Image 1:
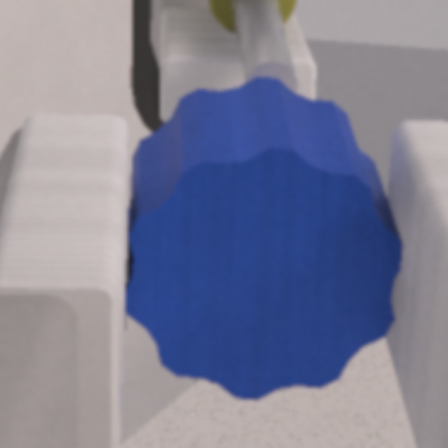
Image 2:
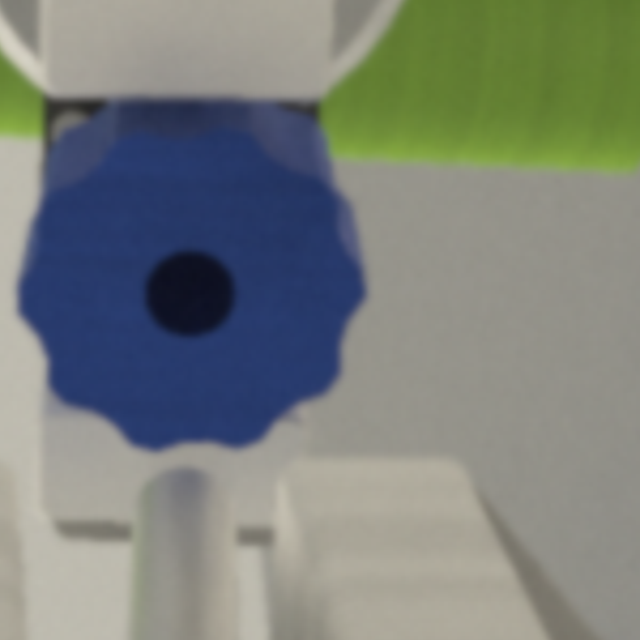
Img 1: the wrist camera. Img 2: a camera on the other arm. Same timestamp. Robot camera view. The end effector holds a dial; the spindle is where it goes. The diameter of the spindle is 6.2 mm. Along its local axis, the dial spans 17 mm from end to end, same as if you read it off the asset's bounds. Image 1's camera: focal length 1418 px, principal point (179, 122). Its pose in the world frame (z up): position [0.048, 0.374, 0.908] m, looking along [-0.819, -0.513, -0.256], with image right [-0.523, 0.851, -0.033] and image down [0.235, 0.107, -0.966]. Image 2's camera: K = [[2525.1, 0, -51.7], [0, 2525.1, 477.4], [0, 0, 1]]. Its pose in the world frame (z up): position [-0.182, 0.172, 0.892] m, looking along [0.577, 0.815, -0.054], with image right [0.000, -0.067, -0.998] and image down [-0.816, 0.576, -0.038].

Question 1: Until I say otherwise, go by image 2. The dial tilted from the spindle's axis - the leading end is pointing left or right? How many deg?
0°
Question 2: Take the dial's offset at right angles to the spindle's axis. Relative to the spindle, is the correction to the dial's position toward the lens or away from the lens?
Away from the lens
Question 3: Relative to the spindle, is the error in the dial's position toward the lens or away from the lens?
Toward the lens
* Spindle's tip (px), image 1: (271, 86)
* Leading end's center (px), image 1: (251, 194)
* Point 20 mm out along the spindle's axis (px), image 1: (285, 153)
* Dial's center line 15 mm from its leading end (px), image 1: (261, 266)
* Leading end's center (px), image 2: (189, 294)
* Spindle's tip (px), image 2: (184, 514)
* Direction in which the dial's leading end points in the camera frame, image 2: [-0.09, 0.38, -0.92]
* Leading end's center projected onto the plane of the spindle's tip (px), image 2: (188, 450)
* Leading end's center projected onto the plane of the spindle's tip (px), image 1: (236, 86)
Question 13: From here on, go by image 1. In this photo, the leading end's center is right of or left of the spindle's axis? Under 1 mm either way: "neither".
Left
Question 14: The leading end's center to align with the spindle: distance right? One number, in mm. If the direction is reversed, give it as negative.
4
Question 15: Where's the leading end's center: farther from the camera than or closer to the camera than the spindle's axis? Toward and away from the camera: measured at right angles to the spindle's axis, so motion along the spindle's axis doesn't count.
Closer
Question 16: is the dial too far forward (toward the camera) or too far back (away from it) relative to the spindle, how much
too far forward, 1 mm
